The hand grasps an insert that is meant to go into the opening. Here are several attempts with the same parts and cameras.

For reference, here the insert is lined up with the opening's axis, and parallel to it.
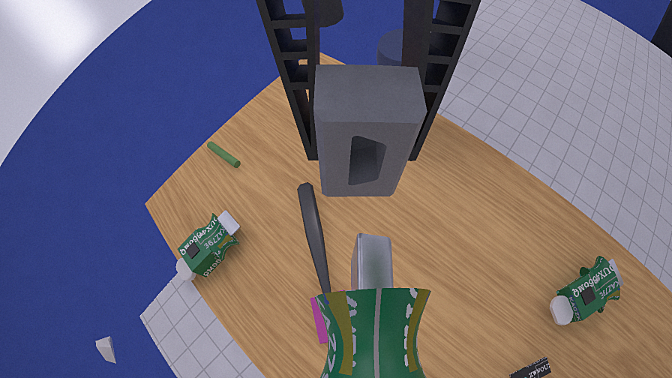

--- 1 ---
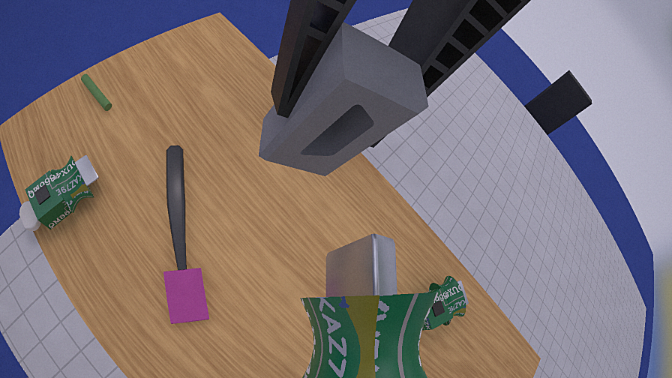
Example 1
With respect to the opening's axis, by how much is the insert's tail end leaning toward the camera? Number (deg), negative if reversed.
-1

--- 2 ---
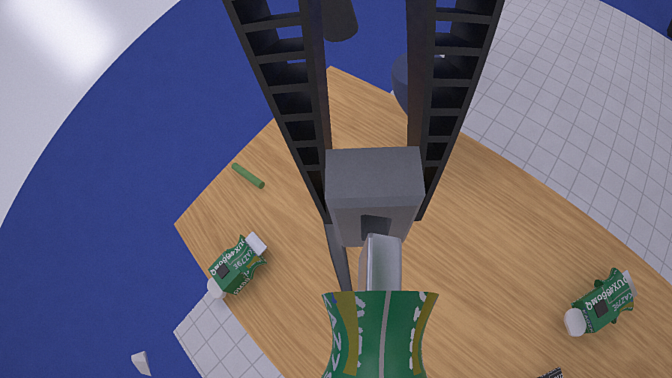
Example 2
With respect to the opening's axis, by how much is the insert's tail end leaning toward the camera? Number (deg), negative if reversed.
-1

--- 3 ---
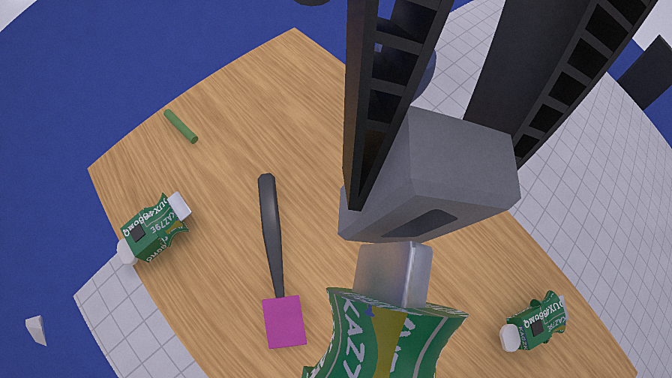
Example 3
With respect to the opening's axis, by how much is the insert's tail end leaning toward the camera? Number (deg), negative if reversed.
-5

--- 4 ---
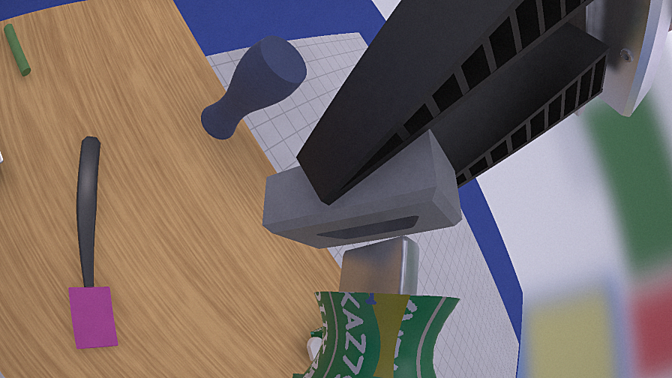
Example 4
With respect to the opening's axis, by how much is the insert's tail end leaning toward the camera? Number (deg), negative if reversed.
-1

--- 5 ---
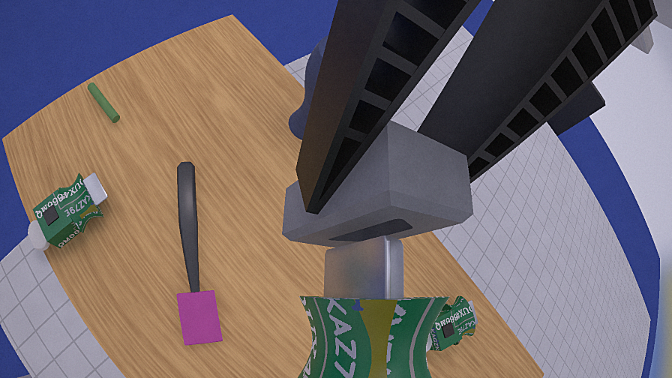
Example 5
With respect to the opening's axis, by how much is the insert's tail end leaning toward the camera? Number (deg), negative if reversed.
-2
